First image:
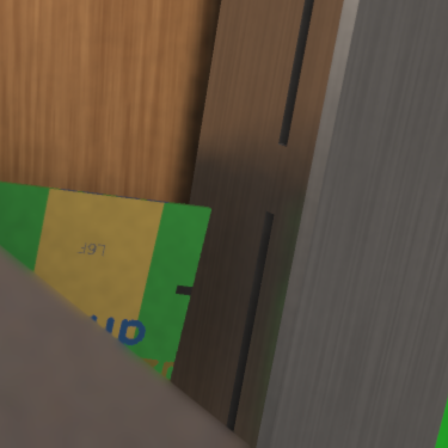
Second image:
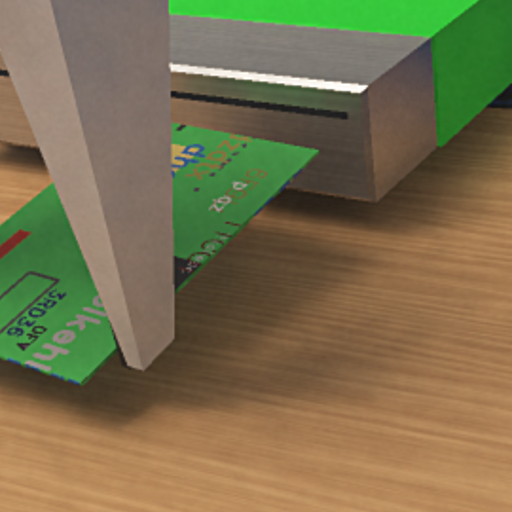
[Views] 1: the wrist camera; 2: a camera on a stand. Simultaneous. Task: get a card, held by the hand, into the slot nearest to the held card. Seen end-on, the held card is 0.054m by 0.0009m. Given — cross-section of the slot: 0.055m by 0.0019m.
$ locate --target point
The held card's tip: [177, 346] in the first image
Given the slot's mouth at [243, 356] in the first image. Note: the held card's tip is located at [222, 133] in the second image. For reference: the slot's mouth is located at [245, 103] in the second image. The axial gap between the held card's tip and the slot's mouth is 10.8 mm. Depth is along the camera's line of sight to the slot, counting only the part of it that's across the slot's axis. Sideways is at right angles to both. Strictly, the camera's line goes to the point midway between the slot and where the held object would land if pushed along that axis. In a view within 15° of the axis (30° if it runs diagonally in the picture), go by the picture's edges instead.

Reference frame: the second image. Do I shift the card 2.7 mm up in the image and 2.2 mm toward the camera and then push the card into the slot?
No. Swing the card's back end 5 degrees up in the image and 9 degrees toward the camera, pivoting on its tip. Then make that move, and push it straight in.
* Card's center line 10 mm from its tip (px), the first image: [123, 340]
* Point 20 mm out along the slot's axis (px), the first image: [141, 360]
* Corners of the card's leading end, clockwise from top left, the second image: [138, 115], [314, 148], [314, 152], [139, 118]
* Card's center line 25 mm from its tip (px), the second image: [160, 188]
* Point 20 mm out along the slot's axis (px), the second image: [201, 134]
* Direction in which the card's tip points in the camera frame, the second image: [0.59, -0.48, 0.66]
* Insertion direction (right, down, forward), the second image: [0.55, -0.34, 0.76]
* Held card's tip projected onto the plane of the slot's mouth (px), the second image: [246, 116]
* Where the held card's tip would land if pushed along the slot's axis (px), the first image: [230, 344]
